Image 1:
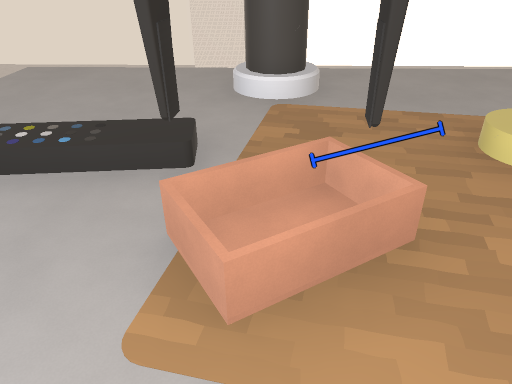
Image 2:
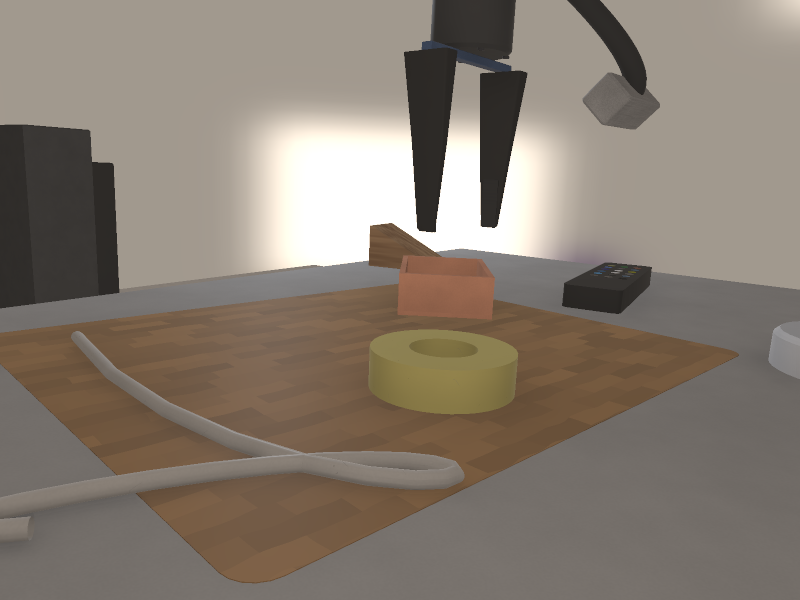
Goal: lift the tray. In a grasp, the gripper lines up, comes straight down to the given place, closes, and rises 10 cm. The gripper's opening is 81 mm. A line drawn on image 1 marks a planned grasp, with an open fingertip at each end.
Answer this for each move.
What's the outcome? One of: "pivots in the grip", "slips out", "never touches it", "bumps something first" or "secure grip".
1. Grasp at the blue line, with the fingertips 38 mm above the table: never touches it
